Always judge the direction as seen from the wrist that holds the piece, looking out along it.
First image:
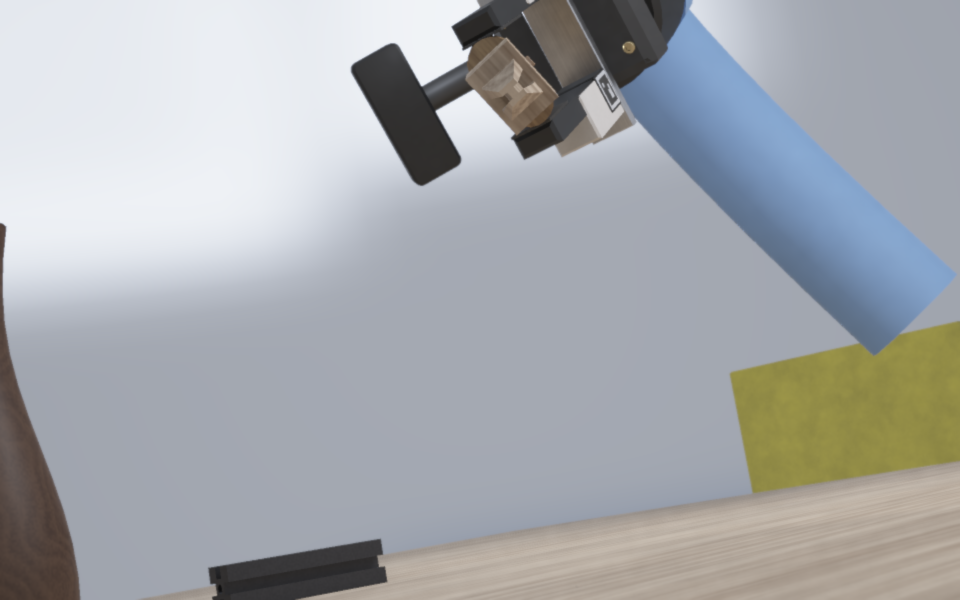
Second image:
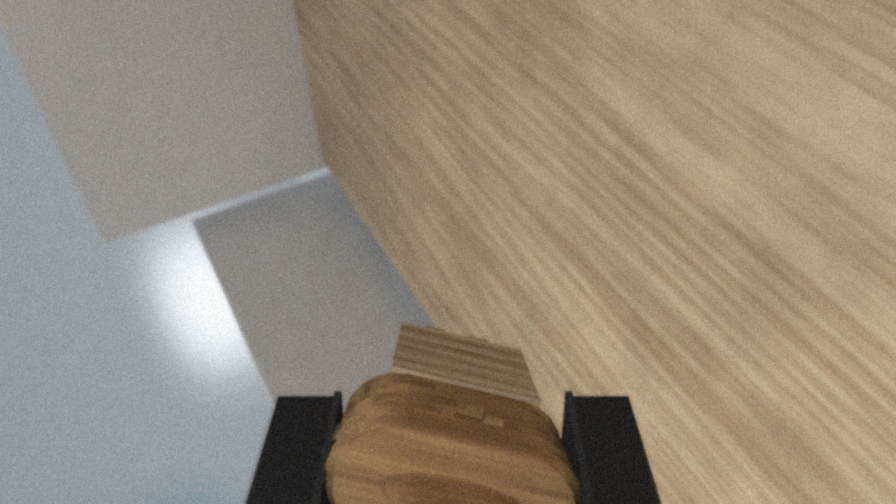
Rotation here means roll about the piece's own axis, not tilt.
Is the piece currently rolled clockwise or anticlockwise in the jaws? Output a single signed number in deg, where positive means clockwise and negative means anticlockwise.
14

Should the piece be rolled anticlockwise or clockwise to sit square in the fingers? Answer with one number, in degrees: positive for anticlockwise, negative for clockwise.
14
